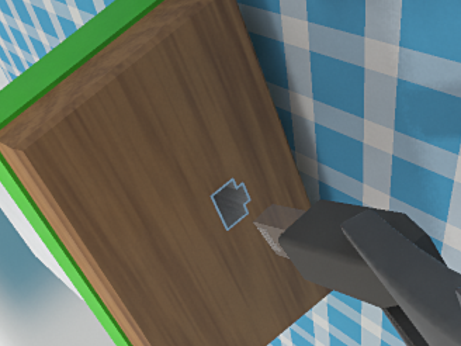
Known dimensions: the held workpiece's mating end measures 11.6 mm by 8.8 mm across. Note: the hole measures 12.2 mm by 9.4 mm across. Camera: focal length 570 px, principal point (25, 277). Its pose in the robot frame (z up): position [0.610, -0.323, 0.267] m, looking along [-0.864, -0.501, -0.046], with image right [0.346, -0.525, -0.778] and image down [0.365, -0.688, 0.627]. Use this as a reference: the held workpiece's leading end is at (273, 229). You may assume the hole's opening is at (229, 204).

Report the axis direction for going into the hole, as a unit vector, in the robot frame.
[-1.00, 0.00, 0.00]

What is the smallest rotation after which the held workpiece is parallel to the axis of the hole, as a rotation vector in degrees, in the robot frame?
[0, 3, -12]

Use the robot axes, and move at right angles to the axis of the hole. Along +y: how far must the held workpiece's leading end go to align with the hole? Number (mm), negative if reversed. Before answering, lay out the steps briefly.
Move down in the image ≈ -1.7 mm, along [0.00, -0.55, 0.83]
Move farther from the camera ≈ 1.0 mm, along [0.00, -0.83, -0.55]
y: -1.7 × -0.55 + 1.0 × -0.83 = 0.1 mm
=> 0.1

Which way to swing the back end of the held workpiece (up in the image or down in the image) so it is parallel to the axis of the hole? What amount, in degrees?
4° down

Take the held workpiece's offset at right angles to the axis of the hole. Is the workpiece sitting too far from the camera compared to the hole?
No

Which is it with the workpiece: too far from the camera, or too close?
Too close to the camera, 1.0 mm.

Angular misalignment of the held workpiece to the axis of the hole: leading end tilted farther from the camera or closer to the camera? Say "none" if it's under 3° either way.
farther

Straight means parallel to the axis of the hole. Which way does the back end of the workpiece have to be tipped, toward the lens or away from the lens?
Away from the lens

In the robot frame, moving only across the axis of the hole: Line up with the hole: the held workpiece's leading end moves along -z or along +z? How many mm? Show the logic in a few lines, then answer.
Move down in the image ≈ -1.7 mm, along [0.00, -0.55, 0.83]
Move farther from the camera ≈ 1.0 mm, along [0.00, -0.83, -0.55]
z: -1.7 × 0.83 + 1.0 × -0.55 = -2.0 mm
=> 2.0 mm -z
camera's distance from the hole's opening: 17.4 cm
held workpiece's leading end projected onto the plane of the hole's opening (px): (224, 209)
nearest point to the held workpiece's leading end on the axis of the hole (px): (279, 224)
